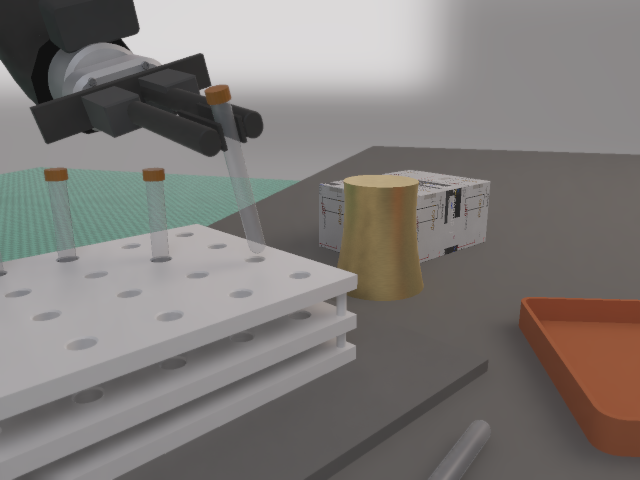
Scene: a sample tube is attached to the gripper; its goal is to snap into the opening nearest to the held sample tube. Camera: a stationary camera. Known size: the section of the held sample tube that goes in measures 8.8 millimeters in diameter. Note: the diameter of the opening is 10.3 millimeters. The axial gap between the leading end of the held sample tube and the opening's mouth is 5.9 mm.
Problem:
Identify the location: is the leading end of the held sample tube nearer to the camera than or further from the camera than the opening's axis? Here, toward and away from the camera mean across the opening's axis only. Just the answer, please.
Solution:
Nearer
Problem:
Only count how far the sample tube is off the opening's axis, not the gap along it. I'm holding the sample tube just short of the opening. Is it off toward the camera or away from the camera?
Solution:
It's off toward the camera.
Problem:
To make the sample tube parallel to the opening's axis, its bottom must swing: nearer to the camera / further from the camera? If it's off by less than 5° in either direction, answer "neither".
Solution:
Nearer
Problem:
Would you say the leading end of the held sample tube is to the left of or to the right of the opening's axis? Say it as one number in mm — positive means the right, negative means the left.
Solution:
2.4
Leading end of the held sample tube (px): (258, 251)
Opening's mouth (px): (254, 259)
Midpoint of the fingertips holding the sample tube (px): (233, 133)
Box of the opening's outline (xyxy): [245, 256, 264, 262]
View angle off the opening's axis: 72.5°
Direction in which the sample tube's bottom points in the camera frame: [0.15, 0.83, 0.53]
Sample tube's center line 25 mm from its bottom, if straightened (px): (257, 205)
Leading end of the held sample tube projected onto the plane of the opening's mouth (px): (259, 262)
